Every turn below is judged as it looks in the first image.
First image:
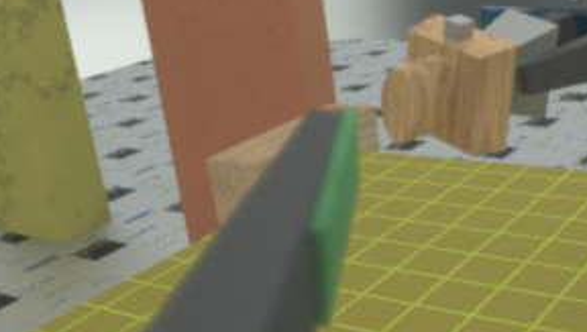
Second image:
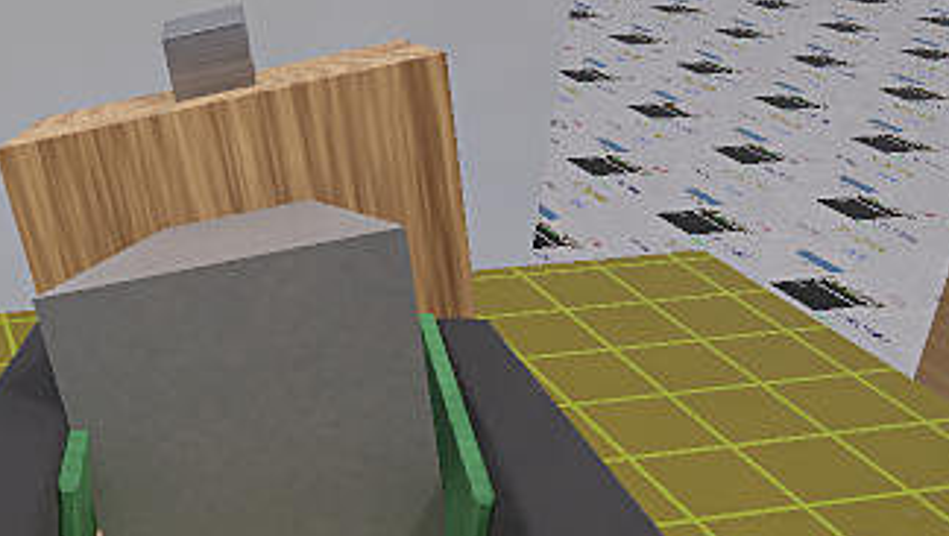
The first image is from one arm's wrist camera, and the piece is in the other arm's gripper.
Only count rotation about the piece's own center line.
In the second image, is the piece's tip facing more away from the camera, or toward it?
Away
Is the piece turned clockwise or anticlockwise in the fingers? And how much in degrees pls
13 degrees clockwise
